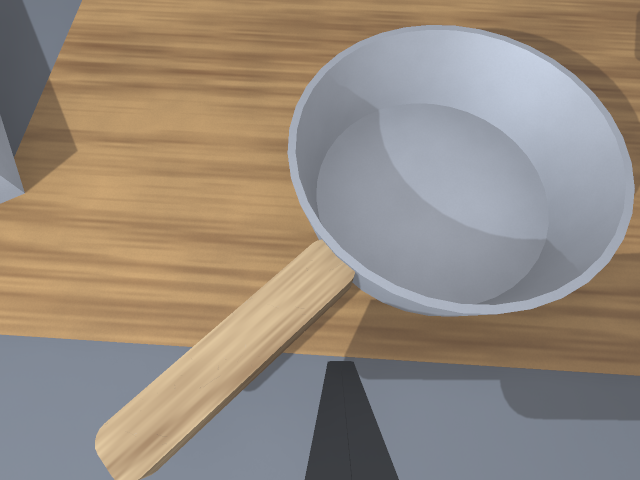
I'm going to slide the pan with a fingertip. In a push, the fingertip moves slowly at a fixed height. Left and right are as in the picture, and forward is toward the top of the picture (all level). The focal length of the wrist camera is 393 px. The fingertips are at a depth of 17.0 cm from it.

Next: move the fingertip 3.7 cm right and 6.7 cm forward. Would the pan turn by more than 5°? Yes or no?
No

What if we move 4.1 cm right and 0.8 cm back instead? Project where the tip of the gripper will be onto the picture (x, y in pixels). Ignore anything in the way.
(436, 385)
